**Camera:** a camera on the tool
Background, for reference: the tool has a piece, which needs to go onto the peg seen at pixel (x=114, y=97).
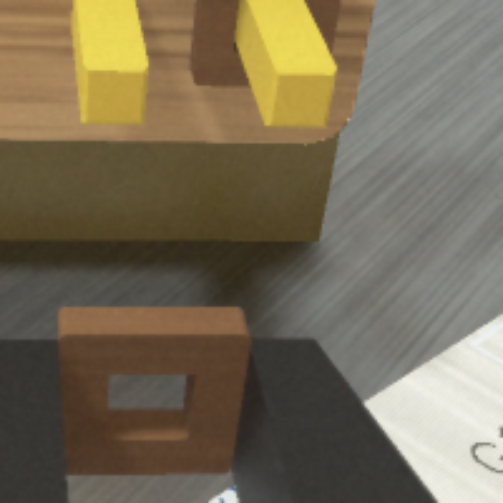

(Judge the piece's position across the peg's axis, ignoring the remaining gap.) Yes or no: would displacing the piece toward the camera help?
Yes

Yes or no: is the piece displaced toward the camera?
No
